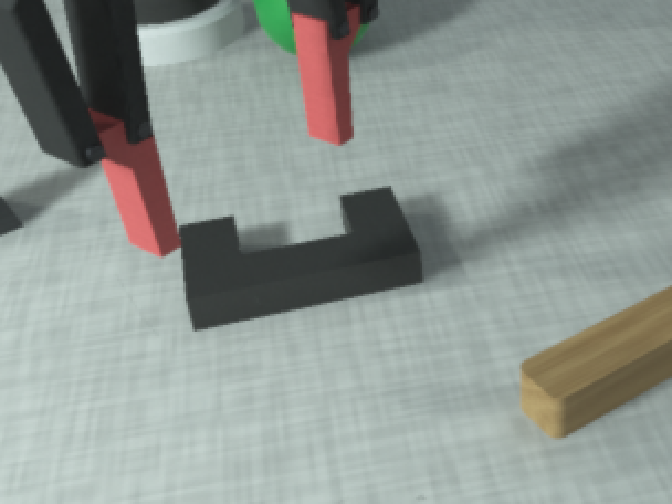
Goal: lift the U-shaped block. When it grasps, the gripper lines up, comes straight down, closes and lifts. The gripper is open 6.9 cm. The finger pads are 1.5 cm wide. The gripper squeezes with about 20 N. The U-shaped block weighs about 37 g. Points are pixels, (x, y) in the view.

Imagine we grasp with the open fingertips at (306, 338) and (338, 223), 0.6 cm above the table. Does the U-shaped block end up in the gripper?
No
